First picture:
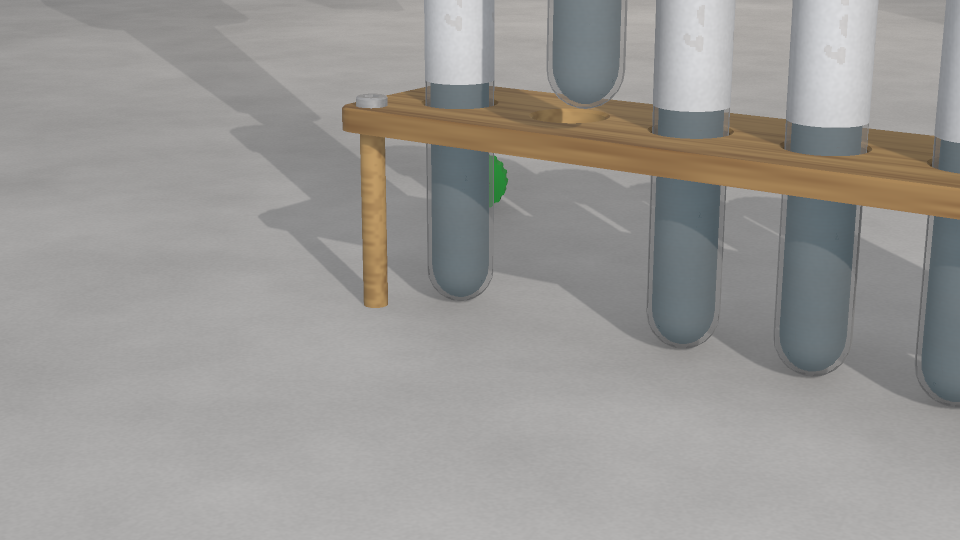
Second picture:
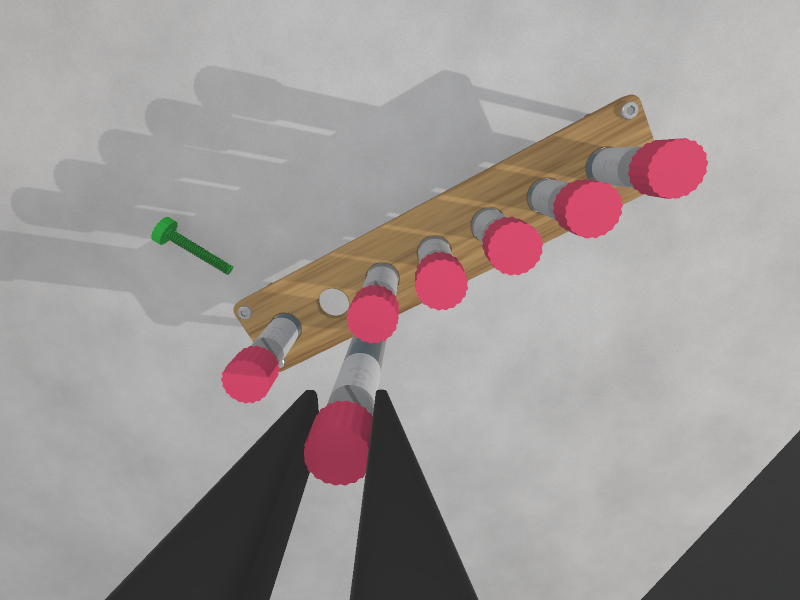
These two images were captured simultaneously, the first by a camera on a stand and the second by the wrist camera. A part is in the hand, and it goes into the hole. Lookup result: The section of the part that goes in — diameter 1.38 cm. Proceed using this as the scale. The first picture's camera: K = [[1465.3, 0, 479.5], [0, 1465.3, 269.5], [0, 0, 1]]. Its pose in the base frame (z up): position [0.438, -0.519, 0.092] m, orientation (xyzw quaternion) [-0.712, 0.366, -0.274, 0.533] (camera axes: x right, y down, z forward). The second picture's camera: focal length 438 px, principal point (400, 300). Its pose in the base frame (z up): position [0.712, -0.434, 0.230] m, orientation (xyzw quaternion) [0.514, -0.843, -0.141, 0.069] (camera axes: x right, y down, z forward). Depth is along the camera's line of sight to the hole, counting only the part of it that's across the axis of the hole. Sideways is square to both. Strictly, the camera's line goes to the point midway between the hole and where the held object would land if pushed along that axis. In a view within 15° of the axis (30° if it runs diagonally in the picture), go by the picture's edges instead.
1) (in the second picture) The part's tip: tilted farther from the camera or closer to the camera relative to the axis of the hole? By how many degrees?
0°
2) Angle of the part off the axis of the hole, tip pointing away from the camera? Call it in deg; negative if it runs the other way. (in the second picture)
0
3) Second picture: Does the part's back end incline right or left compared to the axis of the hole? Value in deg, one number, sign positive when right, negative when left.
-1
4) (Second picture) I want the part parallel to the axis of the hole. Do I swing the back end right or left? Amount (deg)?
1° right
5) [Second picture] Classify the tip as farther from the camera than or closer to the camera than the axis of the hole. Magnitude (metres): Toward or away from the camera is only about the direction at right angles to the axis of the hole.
0.001 m farther
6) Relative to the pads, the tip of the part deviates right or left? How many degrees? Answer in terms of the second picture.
1° right
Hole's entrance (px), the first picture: (569, 115)
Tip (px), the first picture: (584, 107)
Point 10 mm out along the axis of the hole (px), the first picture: (570, 63)
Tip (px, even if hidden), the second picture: (373, 324)
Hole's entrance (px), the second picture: (333, 304)
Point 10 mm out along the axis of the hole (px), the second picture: (329, 311)
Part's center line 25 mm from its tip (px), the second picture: (367, 347)
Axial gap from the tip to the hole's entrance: 0.005 m
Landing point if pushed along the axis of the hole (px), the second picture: (374, 320)
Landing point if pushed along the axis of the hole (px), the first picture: (584, 136)
